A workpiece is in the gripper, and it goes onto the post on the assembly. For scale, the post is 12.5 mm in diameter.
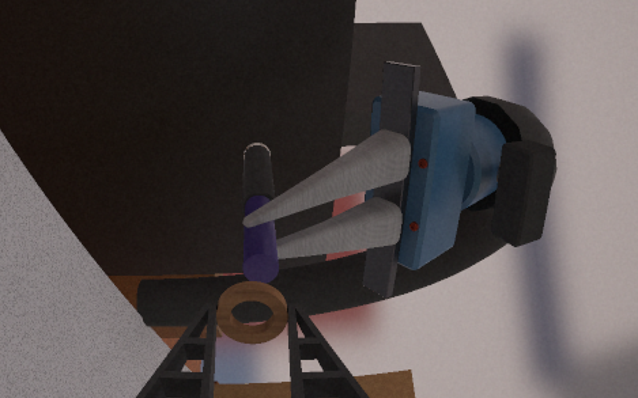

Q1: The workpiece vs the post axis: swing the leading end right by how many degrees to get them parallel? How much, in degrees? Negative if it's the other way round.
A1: -1

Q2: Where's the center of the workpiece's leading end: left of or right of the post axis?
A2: Left

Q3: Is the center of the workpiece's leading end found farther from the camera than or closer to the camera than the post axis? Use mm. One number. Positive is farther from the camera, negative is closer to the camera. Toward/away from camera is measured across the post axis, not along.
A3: 0.6
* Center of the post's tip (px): (260, 269)
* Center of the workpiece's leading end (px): (252, 308)
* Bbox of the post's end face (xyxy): [243, 253, 278, 283]
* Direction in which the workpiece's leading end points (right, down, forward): [0.01, -0.33, 0.95]
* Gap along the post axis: 22.1 mm
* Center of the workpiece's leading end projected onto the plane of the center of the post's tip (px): (252, 270)
